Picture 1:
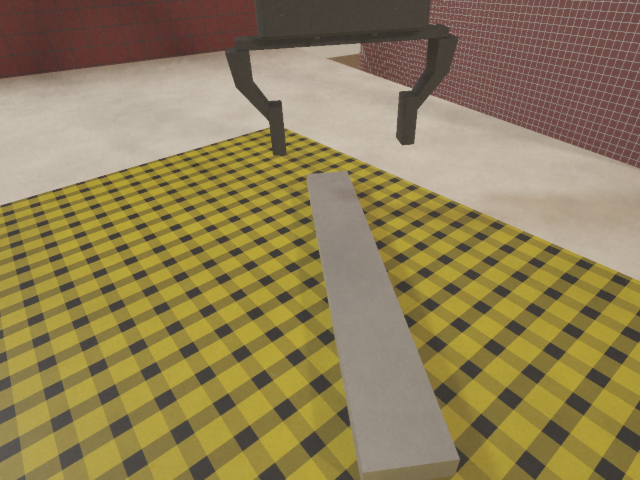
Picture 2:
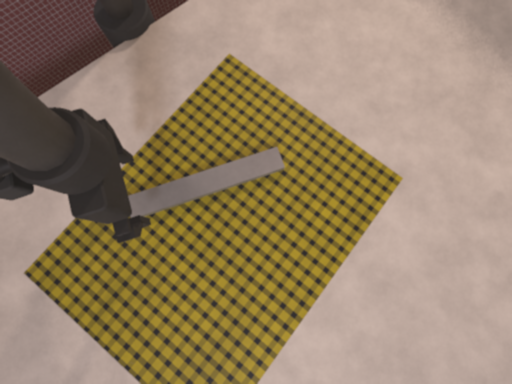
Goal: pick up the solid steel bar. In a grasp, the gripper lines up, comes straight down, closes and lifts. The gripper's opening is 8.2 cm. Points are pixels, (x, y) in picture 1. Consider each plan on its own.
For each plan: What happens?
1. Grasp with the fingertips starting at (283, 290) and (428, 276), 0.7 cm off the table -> It's held firmly, and lifts cleanly.
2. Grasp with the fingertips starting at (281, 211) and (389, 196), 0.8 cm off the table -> It swings in the fingers, since they grip too far from its center of mass.
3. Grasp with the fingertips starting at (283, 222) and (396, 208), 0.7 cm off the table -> It swings in the fingers, since they grip too far from its center of mass.
